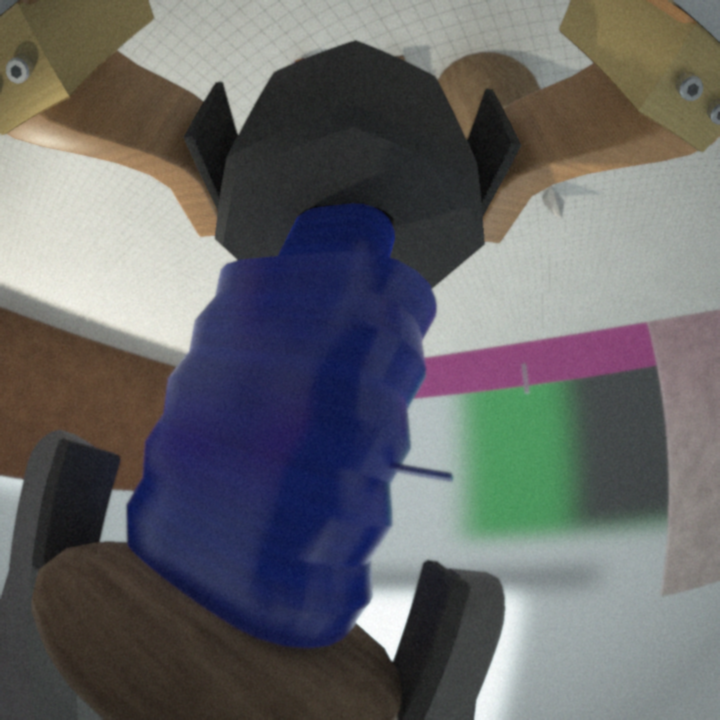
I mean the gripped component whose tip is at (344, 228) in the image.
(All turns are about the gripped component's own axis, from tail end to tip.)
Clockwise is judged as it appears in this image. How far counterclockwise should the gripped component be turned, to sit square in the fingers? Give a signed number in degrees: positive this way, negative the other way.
-21
